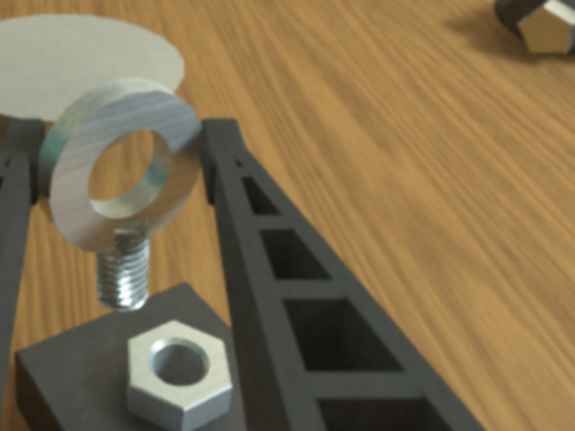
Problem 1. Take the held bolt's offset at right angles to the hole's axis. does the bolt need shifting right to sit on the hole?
yes
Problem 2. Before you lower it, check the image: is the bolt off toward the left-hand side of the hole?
Yes
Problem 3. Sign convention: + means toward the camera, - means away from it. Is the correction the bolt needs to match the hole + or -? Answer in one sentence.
The correction is +.
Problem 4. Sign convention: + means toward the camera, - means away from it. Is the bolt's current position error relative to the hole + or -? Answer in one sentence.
The error is -.
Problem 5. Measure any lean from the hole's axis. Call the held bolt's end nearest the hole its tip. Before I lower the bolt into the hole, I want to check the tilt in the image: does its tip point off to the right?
Yes
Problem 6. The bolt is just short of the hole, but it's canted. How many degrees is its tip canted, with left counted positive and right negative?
-3°
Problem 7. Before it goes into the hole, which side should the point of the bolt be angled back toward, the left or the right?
It should be angled back toward the left.
